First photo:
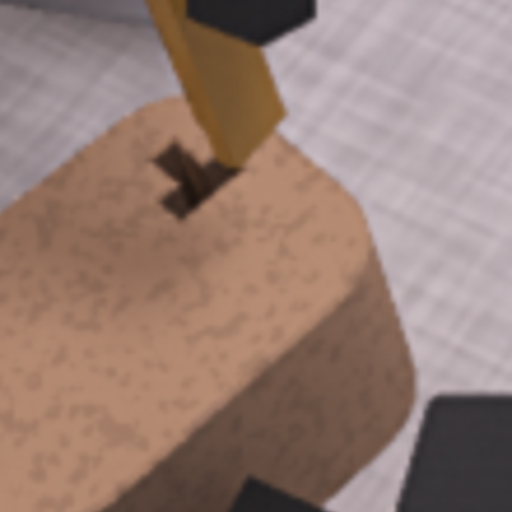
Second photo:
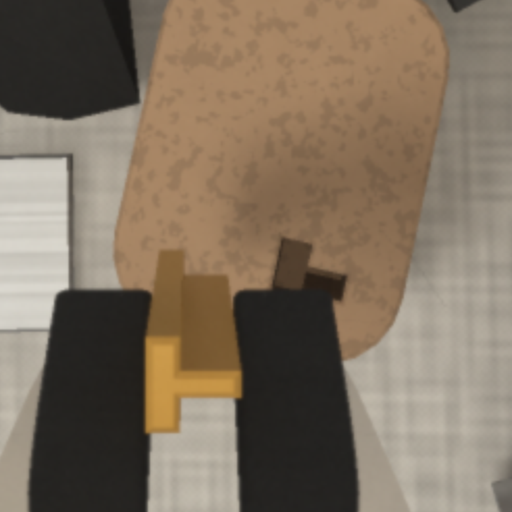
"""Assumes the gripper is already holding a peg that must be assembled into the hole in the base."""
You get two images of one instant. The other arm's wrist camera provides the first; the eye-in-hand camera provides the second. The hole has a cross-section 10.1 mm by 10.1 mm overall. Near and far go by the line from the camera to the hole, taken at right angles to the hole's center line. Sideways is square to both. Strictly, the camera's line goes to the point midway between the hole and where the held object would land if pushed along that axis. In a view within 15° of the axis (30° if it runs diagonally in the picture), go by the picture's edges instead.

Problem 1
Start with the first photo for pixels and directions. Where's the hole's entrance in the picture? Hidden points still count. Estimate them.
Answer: (186, 170)
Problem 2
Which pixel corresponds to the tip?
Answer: (235, 133)
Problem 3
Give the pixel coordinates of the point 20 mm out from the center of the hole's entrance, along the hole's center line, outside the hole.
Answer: (145, 73)
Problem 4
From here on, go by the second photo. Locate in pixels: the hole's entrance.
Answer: (309, 280)
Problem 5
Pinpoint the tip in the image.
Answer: (193, 283)
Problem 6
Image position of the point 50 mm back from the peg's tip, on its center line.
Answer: (193, 375)
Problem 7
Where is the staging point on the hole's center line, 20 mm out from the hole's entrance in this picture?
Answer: (307, 299)
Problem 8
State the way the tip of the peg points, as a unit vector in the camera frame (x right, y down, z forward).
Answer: [0.00, 0.06, 1.00]
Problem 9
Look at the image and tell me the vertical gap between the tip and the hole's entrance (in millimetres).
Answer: 20 mm
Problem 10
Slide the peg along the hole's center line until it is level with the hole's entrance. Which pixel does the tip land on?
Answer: (206, 267)
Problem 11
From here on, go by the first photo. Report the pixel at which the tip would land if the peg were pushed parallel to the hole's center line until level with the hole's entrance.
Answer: (271, 227)
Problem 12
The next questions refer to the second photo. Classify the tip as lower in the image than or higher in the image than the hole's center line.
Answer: higher
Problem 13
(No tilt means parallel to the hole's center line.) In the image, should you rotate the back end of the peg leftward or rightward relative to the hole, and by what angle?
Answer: Leftward, 5°
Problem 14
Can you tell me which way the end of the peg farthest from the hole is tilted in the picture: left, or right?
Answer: Right
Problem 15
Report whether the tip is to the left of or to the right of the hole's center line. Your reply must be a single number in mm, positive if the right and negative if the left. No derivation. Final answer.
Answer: -15
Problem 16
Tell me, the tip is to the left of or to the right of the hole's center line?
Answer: left
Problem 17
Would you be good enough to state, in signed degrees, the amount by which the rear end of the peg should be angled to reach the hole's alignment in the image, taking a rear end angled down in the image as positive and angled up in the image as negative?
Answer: -3°
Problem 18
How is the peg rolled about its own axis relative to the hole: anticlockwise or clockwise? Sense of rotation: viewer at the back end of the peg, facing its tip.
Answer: anticlockwise
